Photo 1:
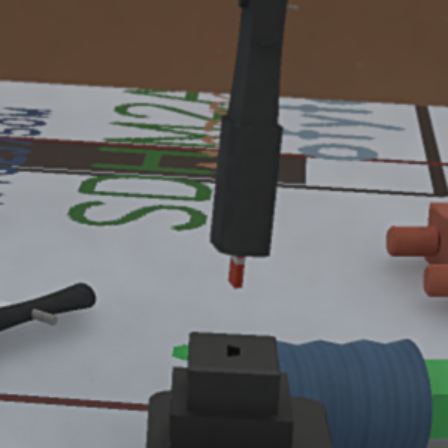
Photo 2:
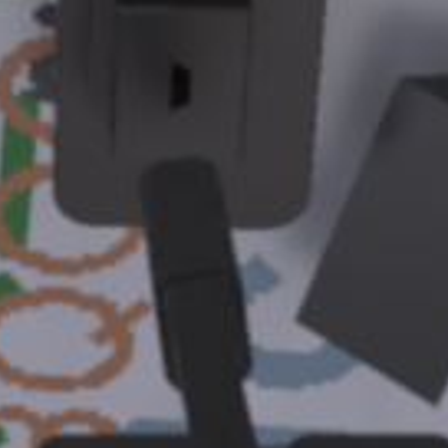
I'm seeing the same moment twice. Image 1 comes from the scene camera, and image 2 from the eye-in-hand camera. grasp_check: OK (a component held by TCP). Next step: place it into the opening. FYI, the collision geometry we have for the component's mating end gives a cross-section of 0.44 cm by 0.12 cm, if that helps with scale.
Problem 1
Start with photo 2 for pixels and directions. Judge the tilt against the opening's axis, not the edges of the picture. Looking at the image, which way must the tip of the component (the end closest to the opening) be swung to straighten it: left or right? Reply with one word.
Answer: right
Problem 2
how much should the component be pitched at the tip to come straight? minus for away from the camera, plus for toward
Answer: +4°
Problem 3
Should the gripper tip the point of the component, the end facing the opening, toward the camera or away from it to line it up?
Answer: Toward the camera
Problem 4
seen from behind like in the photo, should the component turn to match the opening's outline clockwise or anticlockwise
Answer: clockwise
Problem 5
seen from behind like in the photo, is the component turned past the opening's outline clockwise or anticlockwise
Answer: anticlockwise
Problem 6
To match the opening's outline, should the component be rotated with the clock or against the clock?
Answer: with
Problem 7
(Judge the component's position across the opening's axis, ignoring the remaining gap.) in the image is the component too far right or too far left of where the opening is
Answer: too far left
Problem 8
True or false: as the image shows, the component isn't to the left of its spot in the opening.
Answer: False
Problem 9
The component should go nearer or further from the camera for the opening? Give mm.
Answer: Nearer, 3.2 mm.
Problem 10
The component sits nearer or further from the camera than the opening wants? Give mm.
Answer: Further, 3.2 mm.
